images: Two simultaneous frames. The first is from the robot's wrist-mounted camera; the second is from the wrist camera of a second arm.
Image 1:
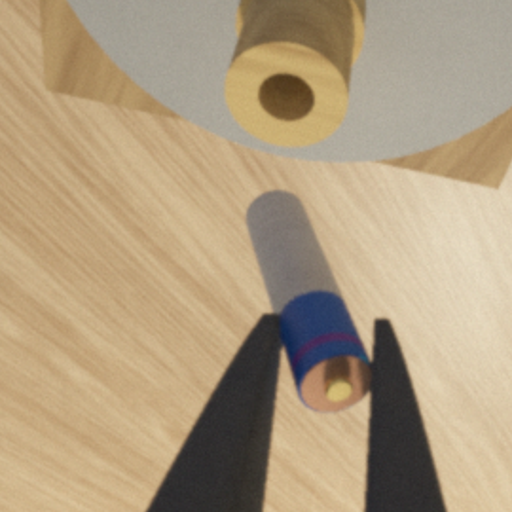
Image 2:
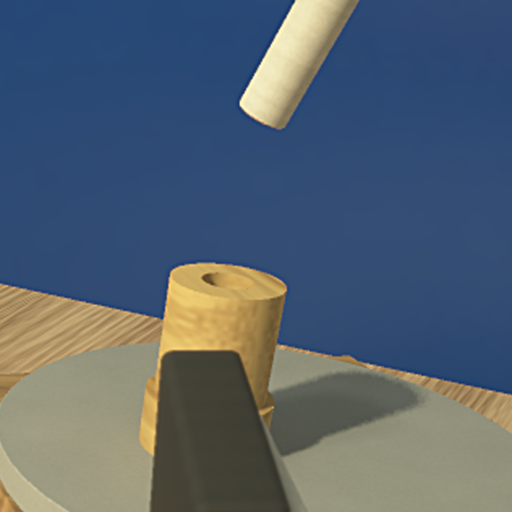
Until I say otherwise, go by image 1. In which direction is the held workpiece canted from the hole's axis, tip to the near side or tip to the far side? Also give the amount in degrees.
15.4° to the far side

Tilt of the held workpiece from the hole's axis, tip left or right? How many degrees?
15.5° left

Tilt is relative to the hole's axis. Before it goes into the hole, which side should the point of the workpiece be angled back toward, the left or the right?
It should be angled back toward the right.
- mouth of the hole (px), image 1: (286, 97)
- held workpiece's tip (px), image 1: (275, 215)
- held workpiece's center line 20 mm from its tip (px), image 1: (298, 280)
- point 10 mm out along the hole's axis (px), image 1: (280, 126)
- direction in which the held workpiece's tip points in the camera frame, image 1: [-0.29, -0.54, 0.79]
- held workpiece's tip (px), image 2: (261, 116)
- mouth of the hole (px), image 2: (228, 280)
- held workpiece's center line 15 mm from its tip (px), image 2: (300, 46)
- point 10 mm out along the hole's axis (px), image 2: (235, 235)
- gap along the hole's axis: 35.3 mm
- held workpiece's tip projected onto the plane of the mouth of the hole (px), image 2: (233, 283)
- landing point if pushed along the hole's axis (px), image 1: (296, 99)

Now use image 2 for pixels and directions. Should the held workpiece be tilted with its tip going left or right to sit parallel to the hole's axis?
right

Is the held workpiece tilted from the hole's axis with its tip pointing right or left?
left
